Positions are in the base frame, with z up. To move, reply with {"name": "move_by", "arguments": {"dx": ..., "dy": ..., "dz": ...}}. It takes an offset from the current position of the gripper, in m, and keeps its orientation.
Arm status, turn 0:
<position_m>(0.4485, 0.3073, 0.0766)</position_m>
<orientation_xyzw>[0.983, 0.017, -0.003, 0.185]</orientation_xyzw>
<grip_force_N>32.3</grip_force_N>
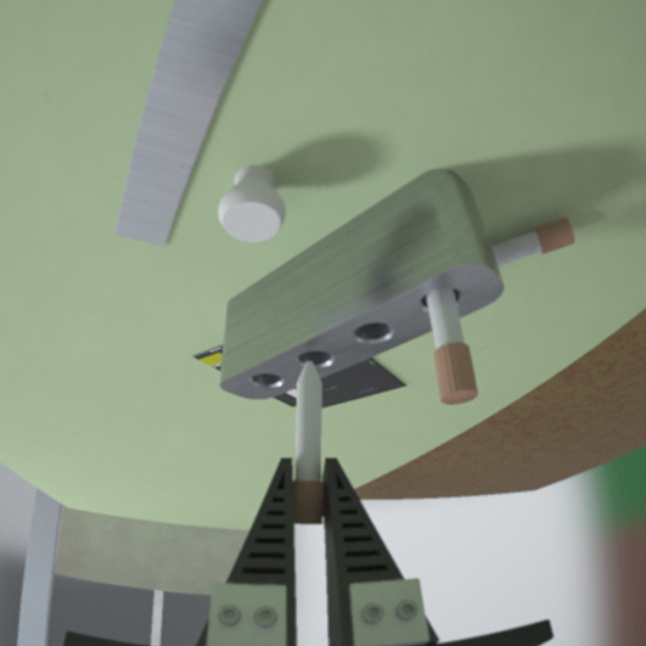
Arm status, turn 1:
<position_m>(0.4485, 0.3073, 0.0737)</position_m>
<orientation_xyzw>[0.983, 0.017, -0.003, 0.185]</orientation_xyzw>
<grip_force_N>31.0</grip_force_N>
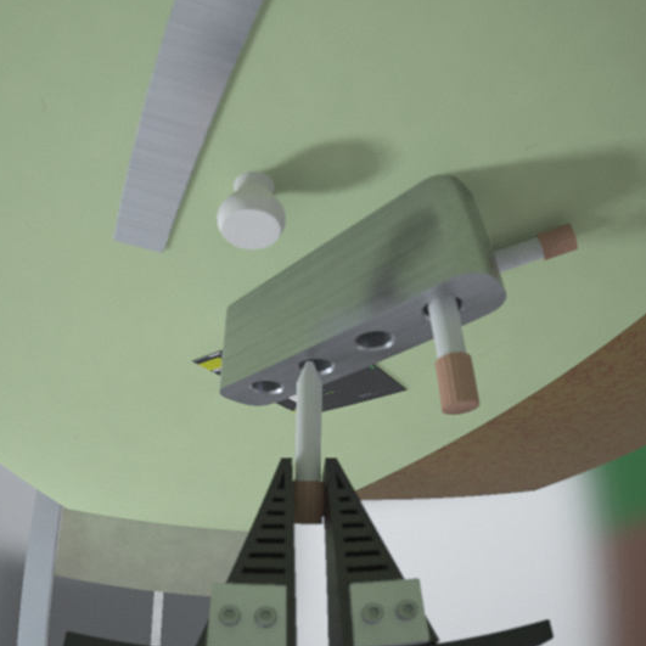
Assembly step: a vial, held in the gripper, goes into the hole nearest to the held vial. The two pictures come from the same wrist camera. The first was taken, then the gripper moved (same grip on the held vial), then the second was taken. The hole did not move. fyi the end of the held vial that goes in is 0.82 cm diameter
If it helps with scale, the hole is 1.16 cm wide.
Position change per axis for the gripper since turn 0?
(0.0000, 0.0000, -0.0029)
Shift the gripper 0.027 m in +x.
{"name": "move_by", "arguments": {"dx": 0.0270, "dy": 0.0000, "dz": 0.0000}}
